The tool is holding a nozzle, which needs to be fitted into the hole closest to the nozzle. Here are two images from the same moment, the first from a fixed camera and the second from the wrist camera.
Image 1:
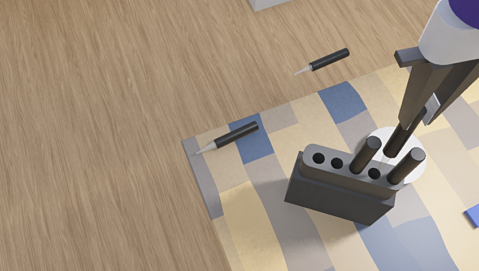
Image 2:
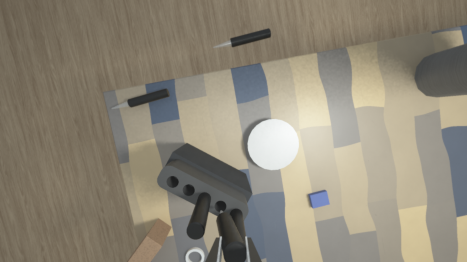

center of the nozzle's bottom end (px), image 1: (378, 169)
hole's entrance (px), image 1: (374, 173)
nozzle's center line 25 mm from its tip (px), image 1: (387, 156)
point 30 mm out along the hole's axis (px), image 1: (383, 163)
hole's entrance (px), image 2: (220, 206)
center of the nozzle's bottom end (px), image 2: (221, 211)
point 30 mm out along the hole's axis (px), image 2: (219, 219)
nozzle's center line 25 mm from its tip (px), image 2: (223, 218)
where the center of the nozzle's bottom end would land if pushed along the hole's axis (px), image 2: (221, 206)
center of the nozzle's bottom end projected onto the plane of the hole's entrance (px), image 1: (375, 173)

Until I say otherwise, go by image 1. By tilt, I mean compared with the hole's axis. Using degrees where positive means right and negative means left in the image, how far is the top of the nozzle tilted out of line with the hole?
5°

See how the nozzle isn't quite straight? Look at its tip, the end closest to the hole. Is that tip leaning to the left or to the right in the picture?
Left

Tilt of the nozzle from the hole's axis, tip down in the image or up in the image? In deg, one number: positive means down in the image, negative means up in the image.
12

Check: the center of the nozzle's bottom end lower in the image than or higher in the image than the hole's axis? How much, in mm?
0.2 mm higher

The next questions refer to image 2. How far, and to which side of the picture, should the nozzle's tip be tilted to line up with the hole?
6° to the right

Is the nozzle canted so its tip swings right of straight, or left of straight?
Left
